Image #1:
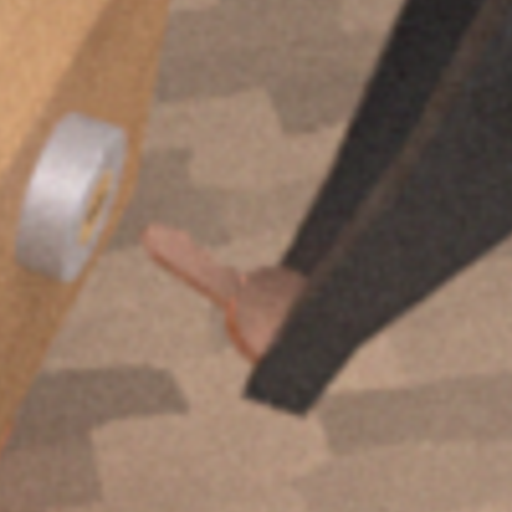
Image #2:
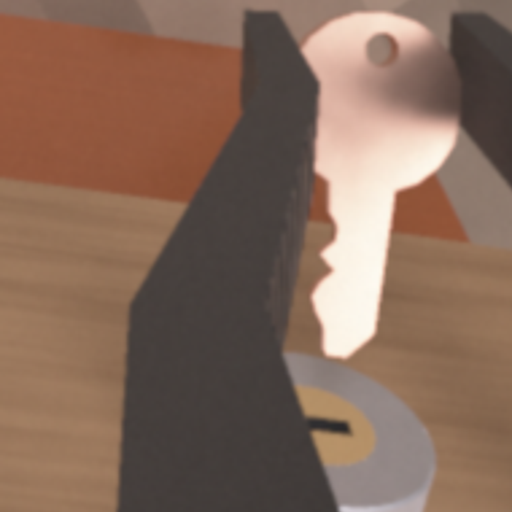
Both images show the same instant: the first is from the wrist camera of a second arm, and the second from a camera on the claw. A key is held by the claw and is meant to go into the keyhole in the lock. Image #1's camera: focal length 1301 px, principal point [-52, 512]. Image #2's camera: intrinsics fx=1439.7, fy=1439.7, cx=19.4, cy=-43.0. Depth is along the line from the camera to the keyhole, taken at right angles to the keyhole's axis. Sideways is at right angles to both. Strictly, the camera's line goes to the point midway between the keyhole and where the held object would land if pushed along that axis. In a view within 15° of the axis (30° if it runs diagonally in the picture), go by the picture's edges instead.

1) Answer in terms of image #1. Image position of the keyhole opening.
[95, 208]
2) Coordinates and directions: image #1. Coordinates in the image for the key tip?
[146, 229]
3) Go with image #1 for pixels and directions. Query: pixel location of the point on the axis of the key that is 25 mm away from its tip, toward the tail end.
[261, 308]
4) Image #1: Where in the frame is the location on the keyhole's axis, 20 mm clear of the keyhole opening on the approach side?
[202, 247]
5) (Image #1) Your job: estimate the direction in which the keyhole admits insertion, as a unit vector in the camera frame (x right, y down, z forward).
[-0.90, -0.38, 0.20]
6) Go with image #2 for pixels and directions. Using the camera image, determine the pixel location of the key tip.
[333, 352]
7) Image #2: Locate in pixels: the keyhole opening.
[316, 424]
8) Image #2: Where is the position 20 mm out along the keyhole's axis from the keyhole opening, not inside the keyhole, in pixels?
[355, 279]
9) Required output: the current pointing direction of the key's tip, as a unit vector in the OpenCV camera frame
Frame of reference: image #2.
[-0.15, 0.99, -0.02]
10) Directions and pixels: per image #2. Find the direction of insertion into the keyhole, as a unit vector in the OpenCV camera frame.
[-0.15, 0.92, 0.35]
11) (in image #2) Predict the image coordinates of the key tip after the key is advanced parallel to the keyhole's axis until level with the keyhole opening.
[314, 420]
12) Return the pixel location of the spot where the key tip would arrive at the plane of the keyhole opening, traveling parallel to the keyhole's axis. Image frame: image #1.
[95, 210]
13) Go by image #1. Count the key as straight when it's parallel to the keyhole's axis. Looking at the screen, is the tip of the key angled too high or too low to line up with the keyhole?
Too high
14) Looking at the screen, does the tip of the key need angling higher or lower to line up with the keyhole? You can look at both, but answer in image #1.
Lower
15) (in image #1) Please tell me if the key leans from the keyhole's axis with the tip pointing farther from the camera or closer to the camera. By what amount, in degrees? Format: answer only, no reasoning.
Closer, 17°
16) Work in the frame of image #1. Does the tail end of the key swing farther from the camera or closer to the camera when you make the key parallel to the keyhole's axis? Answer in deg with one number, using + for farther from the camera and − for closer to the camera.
-17
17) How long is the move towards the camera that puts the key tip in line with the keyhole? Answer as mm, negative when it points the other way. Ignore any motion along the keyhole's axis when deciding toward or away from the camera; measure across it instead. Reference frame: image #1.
1
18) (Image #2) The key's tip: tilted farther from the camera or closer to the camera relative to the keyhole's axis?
Closer
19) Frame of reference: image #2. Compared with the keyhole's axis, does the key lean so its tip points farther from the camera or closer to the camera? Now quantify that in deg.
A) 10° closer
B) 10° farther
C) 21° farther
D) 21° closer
D
